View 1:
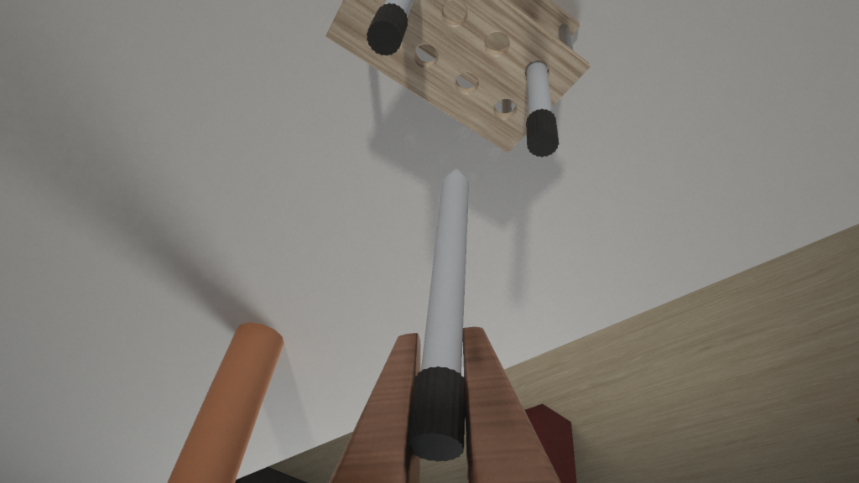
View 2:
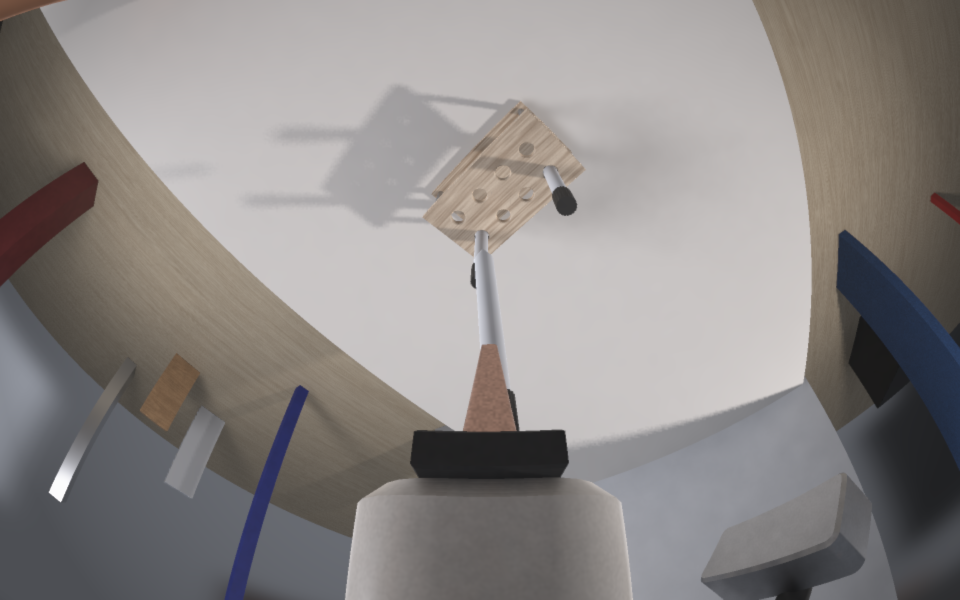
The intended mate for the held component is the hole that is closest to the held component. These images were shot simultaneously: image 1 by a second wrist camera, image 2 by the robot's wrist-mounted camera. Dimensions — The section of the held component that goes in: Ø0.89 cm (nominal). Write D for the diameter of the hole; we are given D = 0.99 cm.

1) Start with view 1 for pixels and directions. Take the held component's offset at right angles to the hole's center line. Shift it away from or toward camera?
Away

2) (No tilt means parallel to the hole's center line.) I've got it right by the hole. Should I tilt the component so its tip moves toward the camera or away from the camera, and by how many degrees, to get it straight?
Tip toward the camera, 4°
